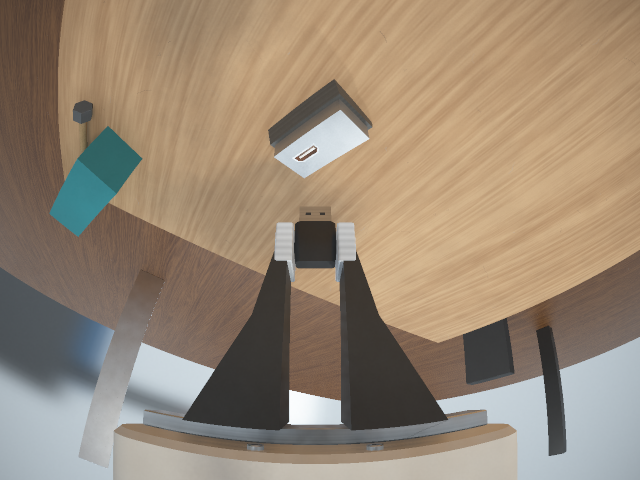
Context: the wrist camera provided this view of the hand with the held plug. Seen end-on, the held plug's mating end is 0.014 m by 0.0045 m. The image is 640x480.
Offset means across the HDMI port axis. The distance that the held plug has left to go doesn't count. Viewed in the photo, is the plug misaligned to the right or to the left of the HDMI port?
Right
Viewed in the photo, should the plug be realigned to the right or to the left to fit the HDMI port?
Left
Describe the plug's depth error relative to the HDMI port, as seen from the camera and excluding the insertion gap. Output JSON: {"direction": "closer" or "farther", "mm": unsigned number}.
{"direction": "closer", "mm": 4}
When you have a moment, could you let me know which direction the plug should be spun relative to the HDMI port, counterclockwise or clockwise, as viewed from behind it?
Counterclockwise
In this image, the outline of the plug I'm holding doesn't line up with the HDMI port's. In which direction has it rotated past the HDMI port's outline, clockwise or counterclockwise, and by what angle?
Clockwise, 42°.
